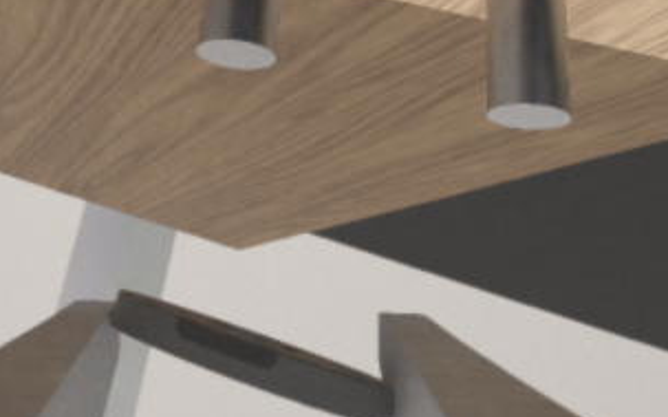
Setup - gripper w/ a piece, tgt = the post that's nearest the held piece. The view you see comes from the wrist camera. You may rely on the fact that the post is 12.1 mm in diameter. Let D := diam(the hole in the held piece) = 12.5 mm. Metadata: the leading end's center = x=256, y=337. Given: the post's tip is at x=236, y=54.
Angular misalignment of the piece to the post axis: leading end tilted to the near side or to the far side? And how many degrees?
near side, 7°
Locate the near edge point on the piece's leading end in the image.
x=257, y=343
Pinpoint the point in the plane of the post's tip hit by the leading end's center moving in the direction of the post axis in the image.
x=283, y=51
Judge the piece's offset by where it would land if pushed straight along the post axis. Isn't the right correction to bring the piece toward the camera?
No
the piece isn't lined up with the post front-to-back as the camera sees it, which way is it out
forward, toward the camera
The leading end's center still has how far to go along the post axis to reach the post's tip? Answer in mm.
39.5 mm
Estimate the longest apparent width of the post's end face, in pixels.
80 px
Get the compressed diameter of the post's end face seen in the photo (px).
28 px
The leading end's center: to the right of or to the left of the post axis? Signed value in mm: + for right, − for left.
7.0
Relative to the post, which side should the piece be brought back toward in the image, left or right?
Left
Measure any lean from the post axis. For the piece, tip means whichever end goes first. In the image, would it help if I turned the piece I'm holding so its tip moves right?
No
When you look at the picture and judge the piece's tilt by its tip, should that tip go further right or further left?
The tip should go further left.
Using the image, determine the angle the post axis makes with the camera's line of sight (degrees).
70°
